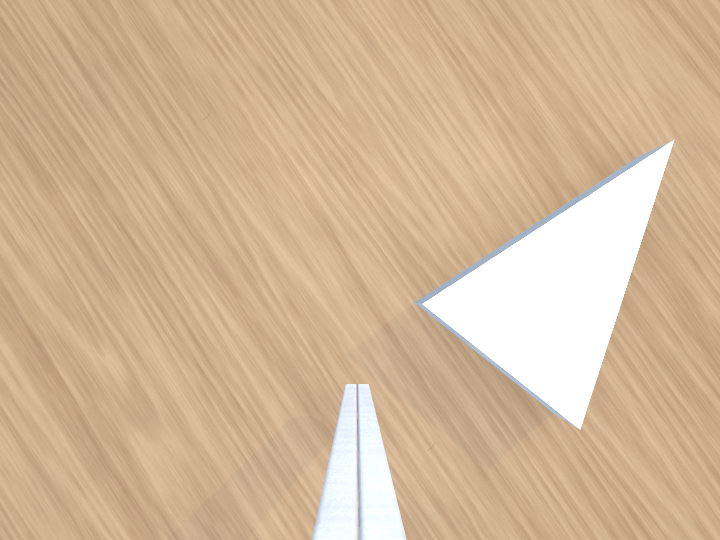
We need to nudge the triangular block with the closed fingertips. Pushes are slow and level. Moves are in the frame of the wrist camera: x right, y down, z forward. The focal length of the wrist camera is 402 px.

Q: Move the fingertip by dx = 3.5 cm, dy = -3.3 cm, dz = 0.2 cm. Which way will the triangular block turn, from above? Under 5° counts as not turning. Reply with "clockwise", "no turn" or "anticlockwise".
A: clockwise
